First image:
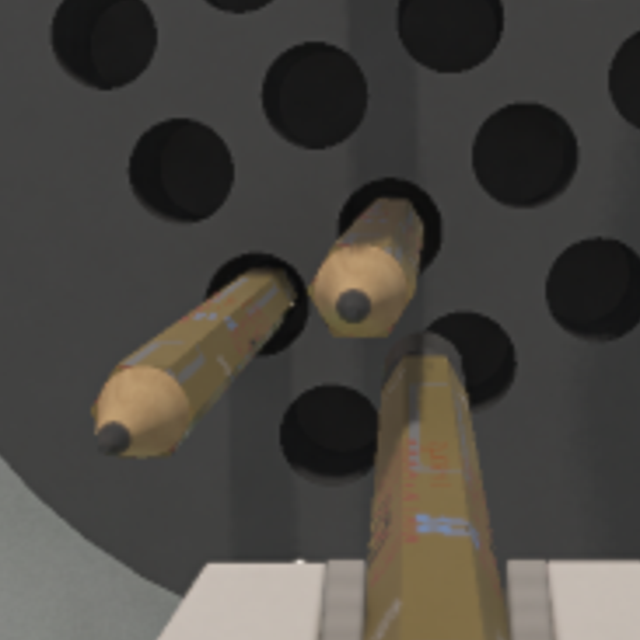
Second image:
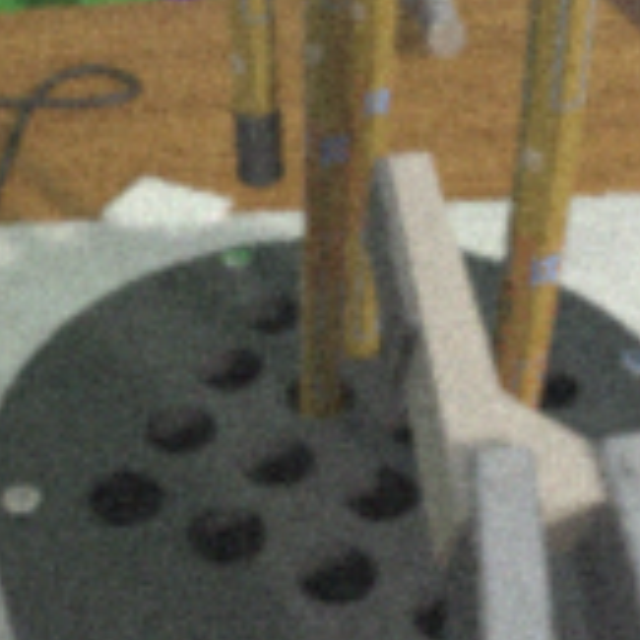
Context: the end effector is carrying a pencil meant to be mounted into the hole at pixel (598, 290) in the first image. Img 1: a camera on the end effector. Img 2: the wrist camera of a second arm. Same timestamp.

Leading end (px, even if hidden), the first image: (422, 369)
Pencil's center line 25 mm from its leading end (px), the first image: (424, 410)
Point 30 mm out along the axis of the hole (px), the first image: (620, 310)
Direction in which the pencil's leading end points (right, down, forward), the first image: [0.02, -0.18, 0.98]
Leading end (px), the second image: (260, 179)
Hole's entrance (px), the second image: (180, 429)
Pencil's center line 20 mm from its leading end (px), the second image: (255, 78)
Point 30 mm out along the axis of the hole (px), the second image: (171, 303)
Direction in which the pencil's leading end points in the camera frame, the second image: [0.06, 0.86, 0.50]
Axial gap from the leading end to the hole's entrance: 44.8 mm
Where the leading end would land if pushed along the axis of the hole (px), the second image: (263, 370)
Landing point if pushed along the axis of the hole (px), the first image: (424, 328)

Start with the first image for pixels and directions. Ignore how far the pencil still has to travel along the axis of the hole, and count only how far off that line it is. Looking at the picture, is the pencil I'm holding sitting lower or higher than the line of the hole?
lower

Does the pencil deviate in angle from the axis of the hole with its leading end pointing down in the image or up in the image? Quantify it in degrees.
2° up

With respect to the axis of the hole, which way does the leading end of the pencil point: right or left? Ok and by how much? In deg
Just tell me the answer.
1° left

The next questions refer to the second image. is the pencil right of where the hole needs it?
yes

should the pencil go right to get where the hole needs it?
no
